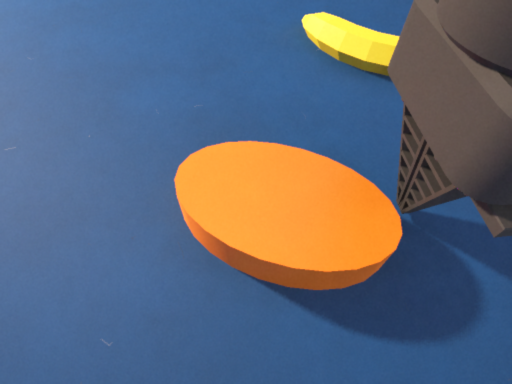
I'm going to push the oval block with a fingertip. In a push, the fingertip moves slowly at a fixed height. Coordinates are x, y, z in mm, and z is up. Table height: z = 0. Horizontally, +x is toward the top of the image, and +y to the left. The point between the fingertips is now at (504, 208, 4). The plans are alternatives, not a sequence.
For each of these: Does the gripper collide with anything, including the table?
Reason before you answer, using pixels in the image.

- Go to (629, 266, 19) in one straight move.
Path of the gripper's tip: (402, 206) to (291, 55)
Height above the table: 4 mm to 19 mm
Nothing is in the way.
Answer: No.

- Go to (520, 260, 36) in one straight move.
Path of the gripper's tip: (402, 206) to (320, 146)
Height above the table: 4 mm to 36 mm
After 22 mm, a finger hits the oval block at (378, 189).
Answer: Yes.

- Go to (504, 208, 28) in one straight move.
Path of the gripper's tip: (402, 206) to (420, 182)
Height above the table: 4 mm to 28 mm
Nothing is in the way.
Answer: No.

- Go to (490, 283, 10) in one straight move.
Path of the gripper's tip: (402, 206) to (274, 222)
Height above the table: 4 mm to 10 mm
After 12 mm, a finger hits the oval block at (394, 208).
Answer: Yes.
